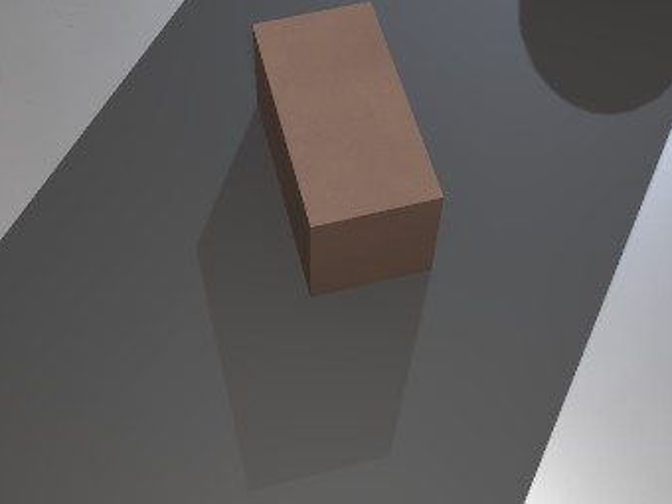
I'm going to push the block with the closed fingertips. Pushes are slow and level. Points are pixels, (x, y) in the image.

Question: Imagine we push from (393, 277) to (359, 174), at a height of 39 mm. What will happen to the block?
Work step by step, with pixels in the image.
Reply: In the image, it goes mostly up.
The center of mass is at (341, 146). Projected to the push's height, it's at (342, 124).
The push's line passes through the center of mass.
Pushing up, through the center of mass, slides it with almost no turn.
Answer: It slides along with almost no turn.
